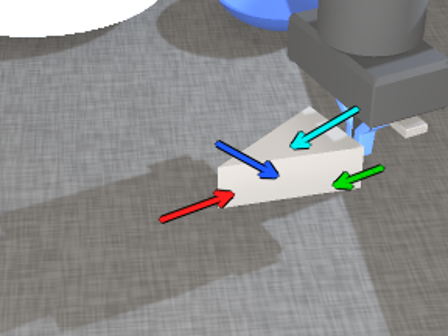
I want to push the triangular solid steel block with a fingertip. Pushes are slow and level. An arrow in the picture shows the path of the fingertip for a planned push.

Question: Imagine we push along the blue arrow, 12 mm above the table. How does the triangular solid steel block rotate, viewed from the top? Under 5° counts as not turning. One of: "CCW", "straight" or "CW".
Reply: CCW
